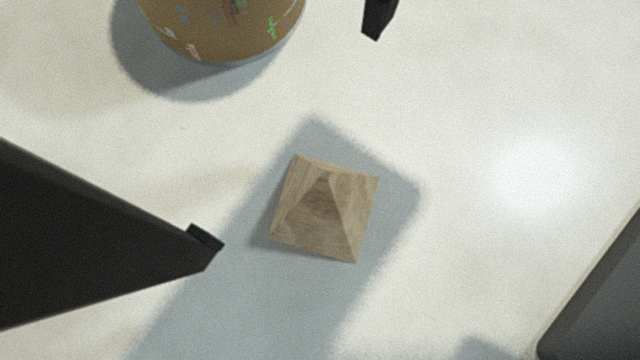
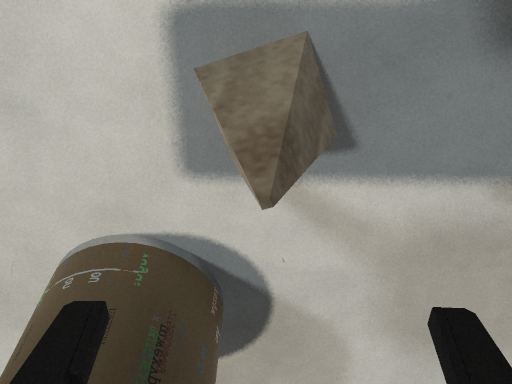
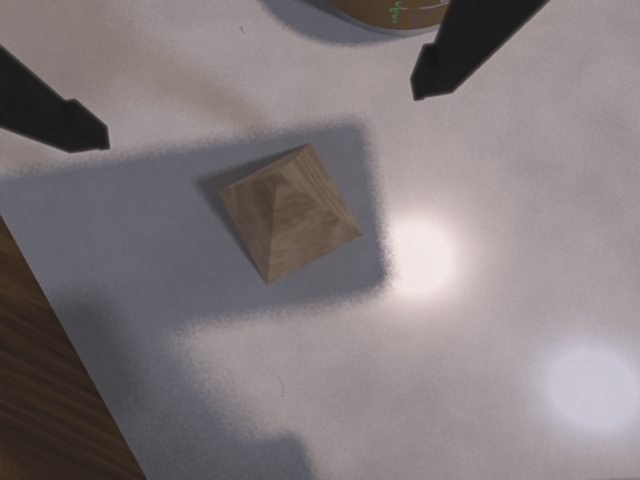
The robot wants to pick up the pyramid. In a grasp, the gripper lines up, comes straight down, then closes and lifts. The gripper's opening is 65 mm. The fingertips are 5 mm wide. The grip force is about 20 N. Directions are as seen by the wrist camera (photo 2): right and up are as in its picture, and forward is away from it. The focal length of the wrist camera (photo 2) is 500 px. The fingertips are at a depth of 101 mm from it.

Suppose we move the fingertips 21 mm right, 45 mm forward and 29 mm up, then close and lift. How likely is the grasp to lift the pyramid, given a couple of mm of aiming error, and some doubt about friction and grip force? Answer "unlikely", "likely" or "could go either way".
unlikely

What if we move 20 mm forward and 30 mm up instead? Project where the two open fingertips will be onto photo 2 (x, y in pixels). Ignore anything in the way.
(132, 166) and (400, 169)

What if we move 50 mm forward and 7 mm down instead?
(156, 293) and (371, 297)
